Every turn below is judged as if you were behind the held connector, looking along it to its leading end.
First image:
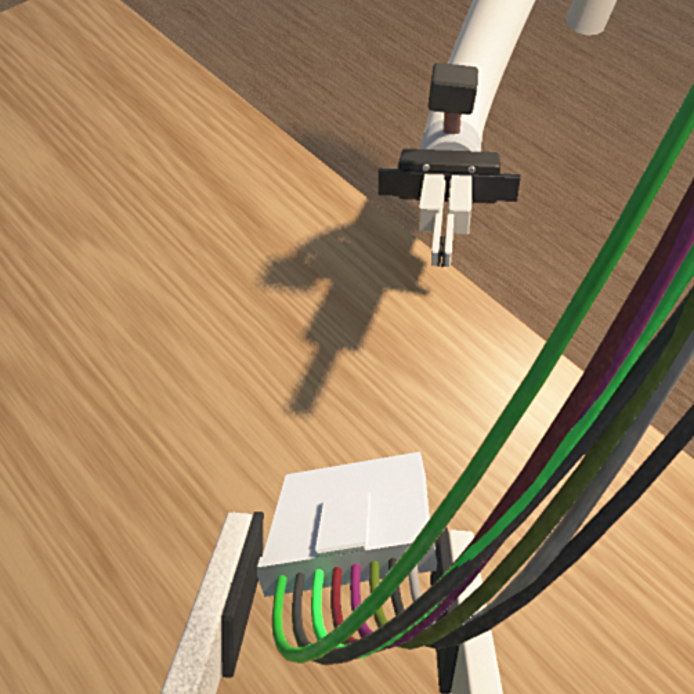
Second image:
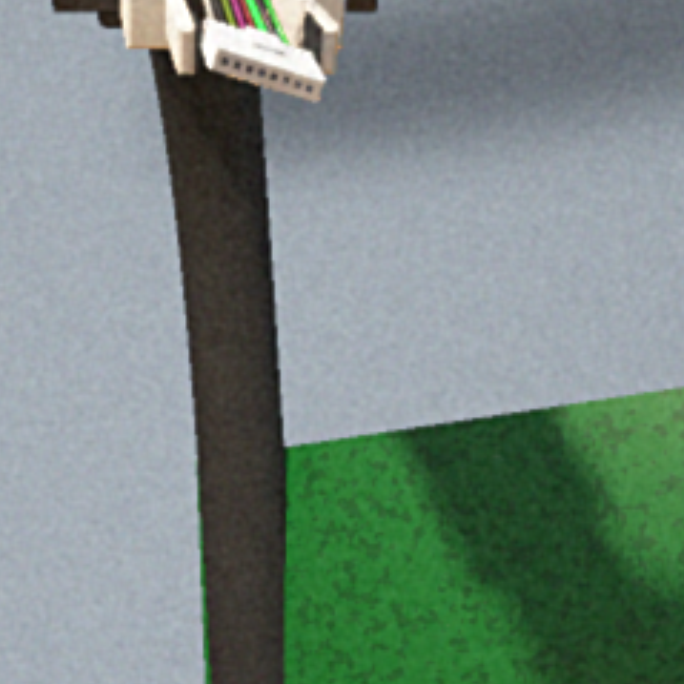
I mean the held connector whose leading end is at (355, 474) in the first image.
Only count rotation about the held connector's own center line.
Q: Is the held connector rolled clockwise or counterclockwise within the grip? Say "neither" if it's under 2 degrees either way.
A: Counterclockwise
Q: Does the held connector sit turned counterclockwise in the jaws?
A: Yes
